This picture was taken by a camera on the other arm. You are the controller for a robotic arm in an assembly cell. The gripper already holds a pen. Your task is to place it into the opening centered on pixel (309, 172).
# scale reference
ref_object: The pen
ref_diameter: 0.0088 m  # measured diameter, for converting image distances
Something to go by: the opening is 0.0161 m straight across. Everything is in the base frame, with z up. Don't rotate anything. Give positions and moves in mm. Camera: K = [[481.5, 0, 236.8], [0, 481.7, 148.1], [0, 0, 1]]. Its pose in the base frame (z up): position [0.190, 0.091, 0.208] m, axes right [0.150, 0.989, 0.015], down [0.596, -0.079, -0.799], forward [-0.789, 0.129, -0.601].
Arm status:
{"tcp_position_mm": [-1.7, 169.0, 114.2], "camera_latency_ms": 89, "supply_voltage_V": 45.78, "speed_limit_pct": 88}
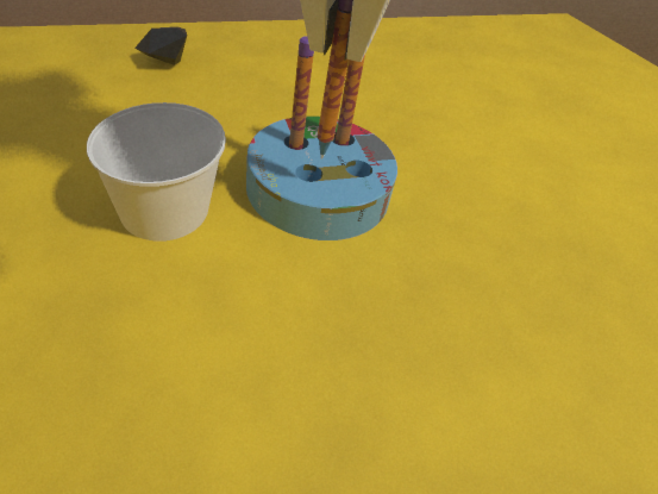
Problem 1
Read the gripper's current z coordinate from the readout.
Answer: 114.2

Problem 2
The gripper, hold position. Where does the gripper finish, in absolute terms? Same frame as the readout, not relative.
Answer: [-1.7, 169.0, 114.2]
